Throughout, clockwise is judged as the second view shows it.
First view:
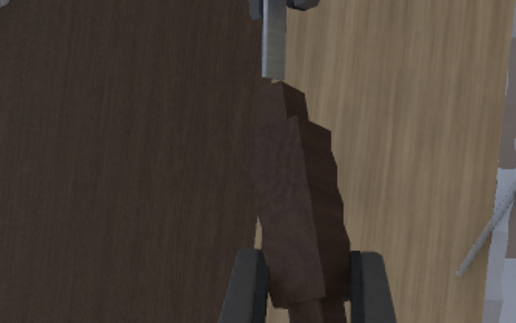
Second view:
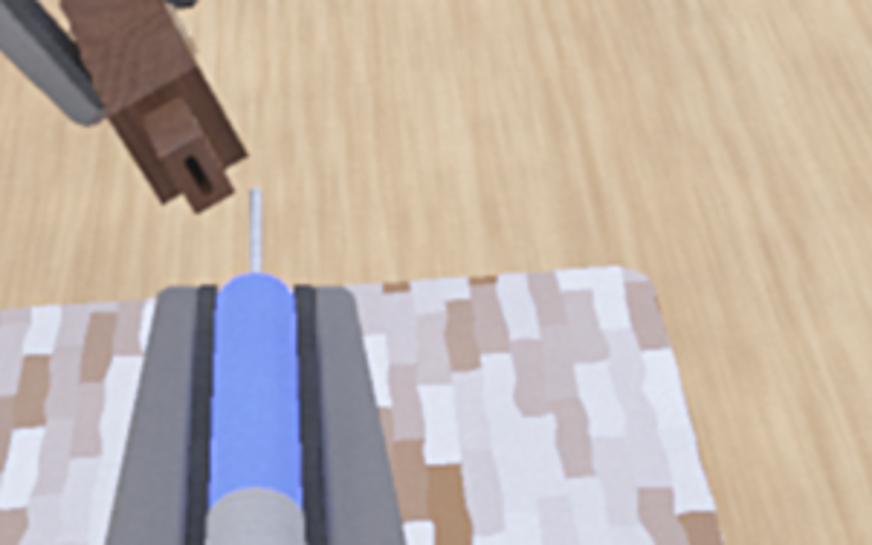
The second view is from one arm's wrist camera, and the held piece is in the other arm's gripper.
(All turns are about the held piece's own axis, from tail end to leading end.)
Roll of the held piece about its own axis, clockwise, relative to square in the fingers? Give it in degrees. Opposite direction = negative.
29

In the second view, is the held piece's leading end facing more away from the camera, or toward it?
Toward

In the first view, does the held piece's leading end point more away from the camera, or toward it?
Away
